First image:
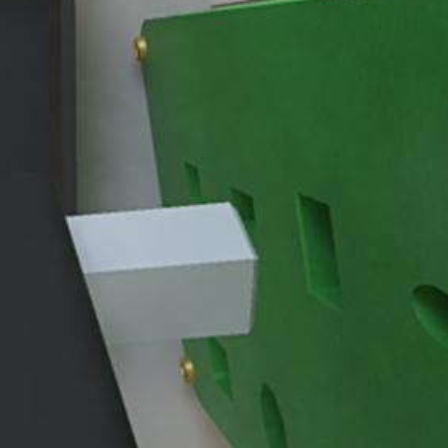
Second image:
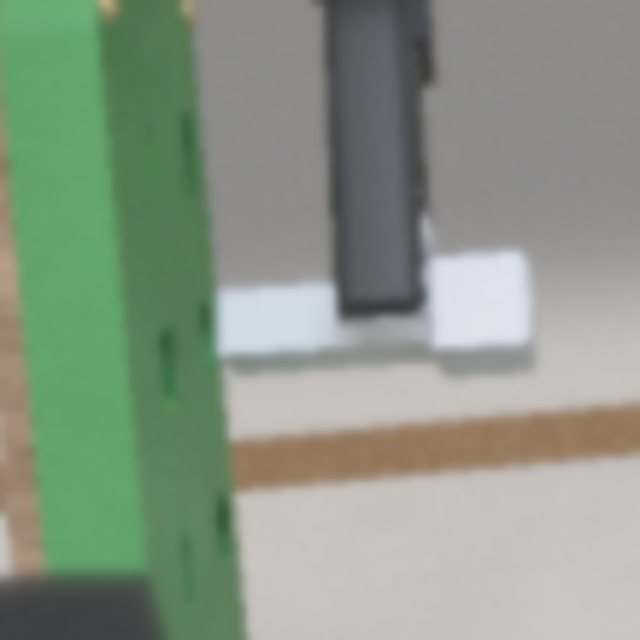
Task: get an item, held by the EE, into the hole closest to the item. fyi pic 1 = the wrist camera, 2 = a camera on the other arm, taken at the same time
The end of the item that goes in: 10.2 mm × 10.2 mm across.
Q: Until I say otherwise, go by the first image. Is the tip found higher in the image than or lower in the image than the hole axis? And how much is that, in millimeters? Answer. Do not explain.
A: Lower, 0.6 mm
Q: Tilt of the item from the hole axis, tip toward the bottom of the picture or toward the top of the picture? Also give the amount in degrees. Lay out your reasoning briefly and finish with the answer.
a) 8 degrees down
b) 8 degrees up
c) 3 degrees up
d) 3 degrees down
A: Tip at [244, 266]
10 mm back along its center line: [151, 274]
If it were straight, that would be at [152, 280]
The difference has a component of 5.7 px toward the top of the picture
At about 9.16 px/mm, that's 5.7 / 9.16 = 0.6 mm
Its rear end leans asin(0.6 / 10) = 3° that way, so its tip points toward the bottom of the picture
Final answer: d
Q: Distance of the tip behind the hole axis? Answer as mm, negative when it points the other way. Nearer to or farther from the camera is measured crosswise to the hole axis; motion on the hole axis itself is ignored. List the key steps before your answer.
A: The first image: tip at [244, 266], hole at [318, 250]
The second image: tip at [224, 334], hole at [169, 367]
Let g be the gap along the axis, d the offset away from the first image's camera, and s the offset downward in the first image
s ≈ 0.6 mm
In the first image it looks 7.6 mm out along the axis: 0.96 g + 0.27 d = 7.6
In the second image it looks -4.4 mm across the axis (down is positive): 0.94 d - 0.34 s = -4.4
Solving: g = 9.2 mm, d = -4.5 mm
Final answer: -4.5
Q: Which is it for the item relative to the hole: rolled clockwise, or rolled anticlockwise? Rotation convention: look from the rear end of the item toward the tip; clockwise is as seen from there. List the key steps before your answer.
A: Across its tip, its midline runs from [242, 298] to [247, 233]
Matched to the hole, that would run from [247, 306] to [241, 226]
So it's rolled about 27° clockwise
Final answer: Clockwise
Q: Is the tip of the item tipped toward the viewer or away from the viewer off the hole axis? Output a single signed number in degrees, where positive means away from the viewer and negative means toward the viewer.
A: +1
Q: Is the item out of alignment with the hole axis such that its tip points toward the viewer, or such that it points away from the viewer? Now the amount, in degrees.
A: Away, 1 degree
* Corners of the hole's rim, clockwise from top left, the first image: [295, 193], [328, 207], [342, 312], [308, 289]
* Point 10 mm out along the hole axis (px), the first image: [227, 263]
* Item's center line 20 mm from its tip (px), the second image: [350, 325]
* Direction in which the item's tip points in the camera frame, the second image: [-0.99, 0.08, 0.14]
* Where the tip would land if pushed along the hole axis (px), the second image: [166, 339]
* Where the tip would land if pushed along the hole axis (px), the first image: [330, 253]
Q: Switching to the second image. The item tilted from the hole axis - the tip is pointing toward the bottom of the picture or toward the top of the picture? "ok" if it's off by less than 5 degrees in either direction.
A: ok
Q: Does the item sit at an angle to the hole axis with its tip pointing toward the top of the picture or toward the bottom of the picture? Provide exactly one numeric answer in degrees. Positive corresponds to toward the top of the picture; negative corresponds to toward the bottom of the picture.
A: +1
